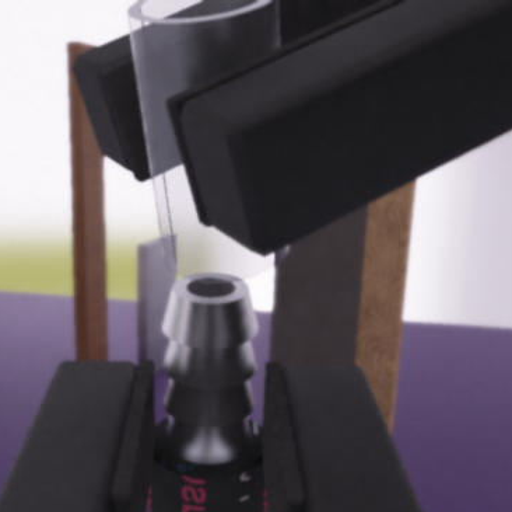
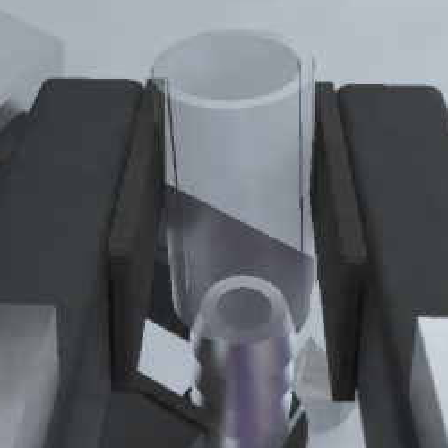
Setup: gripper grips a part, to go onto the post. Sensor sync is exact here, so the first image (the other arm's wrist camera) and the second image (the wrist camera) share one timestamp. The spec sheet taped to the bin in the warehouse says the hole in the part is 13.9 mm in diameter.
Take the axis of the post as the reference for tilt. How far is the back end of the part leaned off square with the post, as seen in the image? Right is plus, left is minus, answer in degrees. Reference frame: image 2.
-4°
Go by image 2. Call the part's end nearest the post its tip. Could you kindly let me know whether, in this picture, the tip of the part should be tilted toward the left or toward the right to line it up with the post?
The tip should be tilted toward the left.
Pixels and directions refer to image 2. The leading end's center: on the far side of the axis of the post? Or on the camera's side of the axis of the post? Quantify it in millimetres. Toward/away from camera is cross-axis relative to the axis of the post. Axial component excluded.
2 mm to the camera's side
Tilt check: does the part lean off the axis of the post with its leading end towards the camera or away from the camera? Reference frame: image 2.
towards
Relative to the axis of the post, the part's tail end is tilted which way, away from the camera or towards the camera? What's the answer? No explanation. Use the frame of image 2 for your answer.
away
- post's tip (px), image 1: (210, 287)
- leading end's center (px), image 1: (225, 251)
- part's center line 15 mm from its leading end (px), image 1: (215, 142)
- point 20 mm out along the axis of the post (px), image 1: (213, 137)
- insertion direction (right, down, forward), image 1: [0.01, 0.85, 0.52]
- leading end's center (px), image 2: (244, 296)
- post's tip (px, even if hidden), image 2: (244, 308)
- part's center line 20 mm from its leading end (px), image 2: (237, 155)
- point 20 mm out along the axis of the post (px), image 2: (247, 193)
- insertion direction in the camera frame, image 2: [0.02, 0.75, 0.66]
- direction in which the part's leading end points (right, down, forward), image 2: [0.07, 0.85, 0.53]
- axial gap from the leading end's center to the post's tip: 5 mm
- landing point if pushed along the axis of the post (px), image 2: (243, 322)
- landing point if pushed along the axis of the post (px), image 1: (224, 284)
